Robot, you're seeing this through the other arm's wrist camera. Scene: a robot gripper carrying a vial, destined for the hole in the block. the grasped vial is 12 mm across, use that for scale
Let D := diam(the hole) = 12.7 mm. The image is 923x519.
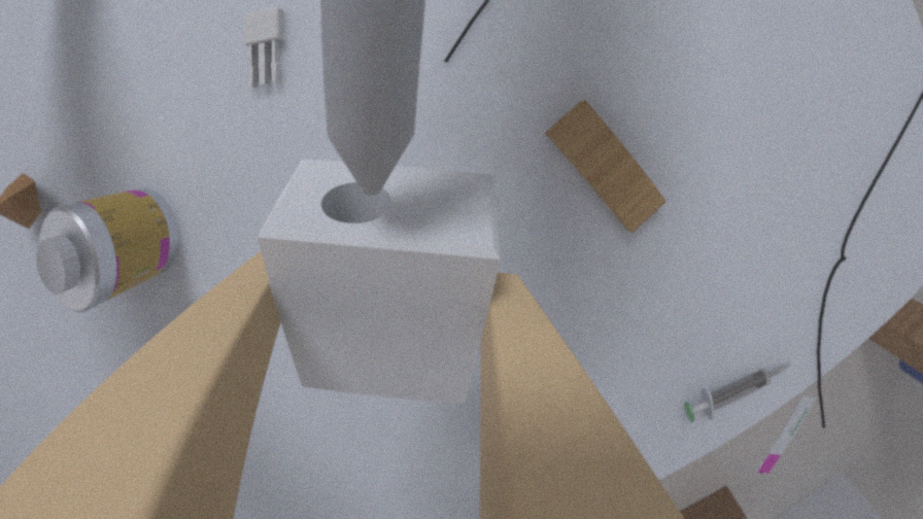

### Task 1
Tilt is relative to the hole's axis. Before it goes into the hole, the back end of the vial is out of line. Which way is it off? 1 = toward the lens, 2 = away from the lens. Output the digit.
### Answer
1
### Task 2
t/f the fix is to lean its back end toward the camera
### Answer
false
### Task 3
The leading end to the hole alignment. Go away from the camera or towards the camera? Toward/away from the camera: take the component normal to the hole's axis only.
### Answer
away
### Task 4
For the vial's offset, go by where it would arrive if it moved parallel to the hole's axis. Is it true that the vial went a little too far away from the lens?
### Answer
No
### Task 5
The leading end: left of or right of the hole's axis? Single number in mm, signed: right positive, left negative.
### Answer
2.6
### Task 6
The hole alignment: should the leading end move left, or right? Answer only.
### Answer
left
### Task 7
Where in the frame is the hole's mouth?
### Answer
(356, 201)
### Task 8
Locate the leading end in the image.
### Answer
(371, 188)
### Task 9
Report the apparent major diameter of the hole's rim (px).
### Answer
70 px
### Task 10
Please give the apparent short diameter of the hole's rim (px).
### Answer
41 px
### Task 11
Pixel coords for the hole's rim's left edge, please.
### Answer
(321, 203)
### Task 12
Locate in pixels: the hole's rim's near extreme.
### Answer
(356, 223)
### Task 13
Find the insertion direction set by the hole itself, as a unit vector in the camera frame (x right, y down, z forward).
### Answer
[-0.11, 0.73, 0.67]
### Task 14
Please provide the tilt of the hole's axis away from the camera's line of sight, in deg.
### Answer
55°
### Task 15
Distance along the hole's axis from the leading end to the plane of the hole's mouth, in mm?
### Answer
8.2 mm
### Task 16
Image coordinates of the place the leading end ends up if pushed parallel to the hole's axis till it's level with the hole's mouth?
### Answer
(372, 230)
